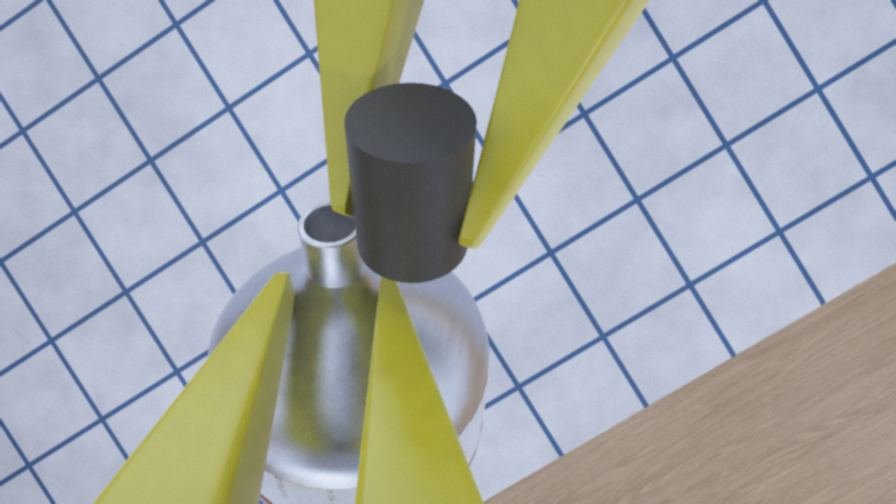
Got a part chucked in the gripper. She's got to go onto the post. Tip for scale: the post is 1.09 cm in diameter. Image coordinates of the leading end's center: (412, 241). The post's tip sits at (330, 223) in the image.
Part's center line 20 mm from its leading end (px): (411, 141)
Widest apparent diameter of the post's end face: 66 px
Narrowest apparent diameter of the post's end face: 46 px
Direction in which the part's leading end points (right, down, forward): [-0.03, 0.68, 0.74]
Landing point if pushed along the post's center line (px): (413, 251)
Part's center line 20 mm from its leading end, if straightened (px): (409, 141)
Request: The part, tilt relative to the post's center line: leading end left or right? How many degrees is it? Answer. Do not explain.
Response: Left, 1°
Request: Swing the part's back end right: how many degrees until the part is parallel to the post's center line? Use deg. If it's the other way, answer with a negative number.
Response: -1
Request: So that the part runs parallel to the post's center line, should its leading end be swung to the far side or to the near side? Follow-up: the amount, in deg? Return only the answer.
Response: 0°
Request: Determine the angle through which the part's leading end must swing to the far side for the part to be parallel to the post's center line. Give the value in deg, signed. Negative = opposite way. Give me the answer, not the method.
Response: 0
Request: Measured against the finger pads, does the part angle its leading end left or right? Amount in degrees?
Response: Right, 1°
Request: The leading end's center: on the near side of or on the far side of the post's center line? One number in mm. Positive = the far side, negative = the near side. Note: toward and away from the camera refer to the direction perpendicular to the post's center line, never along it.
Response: -8
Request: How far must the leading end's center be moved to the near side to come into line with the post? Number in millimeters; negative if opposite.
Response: -8
